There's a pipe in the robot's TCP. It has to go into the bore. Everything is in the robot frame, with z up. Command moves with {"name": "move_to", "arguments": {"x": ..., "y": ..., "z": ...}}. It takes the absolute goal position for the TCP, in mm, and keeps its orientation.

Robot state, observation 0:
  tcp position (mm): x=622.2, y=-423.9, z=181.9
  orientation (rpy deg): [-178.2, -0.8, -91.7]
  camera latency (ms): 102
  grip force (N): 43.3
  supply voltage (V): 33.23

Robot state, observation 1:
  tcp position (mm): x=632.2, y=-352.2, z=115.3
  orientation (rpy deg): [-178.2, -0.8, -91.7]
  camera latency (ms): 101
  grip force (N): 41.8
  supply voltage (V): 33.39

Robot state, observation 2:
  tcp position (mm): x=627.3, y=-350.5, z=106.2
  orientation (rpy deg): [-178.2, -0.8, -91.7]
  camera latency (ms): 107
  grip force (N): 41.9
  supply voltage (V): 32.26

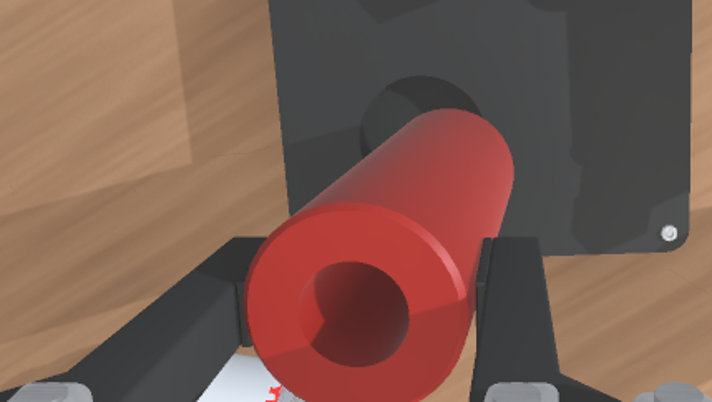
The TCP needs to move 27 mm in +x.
{"name": "move_to", "arguments": {"x": 654.3, "y": -350.5, "z": 106.2}}
